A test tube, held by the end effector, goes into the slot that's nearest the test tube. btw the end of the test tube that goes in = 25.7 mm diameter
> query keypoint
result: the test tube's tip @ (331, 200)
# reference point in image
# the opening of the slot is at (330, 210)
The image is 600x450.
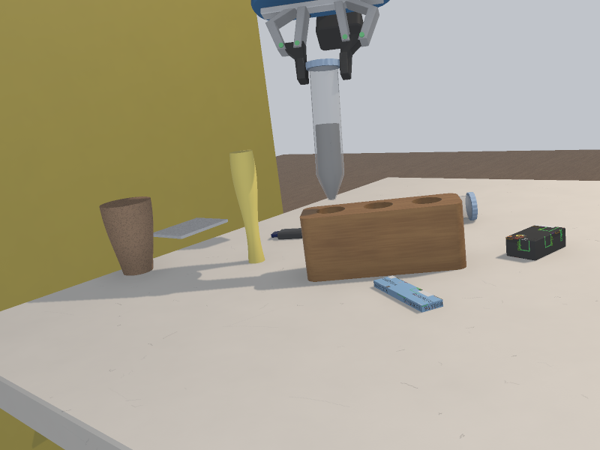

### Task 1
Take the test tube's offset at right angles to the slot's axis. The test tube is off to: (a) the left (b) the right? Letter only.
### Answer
b
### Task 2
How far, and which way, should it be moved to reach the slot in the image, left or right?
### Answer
2 mm left
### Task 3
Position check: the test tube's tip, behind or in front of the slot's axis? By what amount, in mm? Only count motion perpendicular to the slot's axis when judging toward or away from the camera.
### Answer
Unclear from this view: somewhere between 12 mm in front and 6 mm behind. A closer look or another angle would help.
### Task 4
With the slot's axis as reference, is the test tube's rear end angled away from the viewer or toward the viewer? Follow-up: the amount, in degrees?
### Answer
away, 9 degrees
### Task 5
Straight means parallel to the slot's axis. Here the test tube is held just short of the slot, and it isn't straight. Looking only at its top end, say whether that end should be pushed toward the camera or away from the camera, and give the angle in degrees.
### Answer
Toward the camera, 9°
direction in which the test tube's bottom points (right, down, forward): [0.07, 0.99, 0.08]
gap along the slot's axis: 9 mm
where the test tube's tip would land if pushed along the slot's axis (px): (333, 209)
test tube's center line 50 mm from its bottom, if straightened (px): (325, 145)
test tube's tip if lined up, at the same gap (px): (329, 200)
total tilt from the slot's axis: 9 degrees
